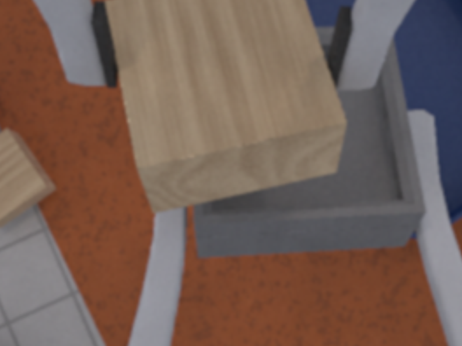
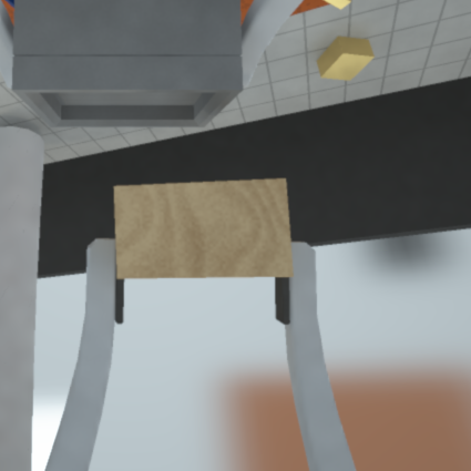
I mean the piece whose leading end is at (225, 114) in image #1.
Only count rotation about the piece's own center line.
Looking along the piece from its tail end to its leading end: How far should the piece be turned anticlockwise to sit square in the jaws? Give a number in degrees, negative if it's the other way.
-13.4
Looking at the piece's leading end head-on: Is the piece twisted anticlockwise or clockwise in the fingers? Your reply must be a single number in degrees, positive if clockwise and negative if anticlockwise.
13.4
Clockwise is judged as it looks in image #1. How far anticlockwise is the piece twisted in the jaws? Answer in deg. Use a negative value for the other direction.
13.4
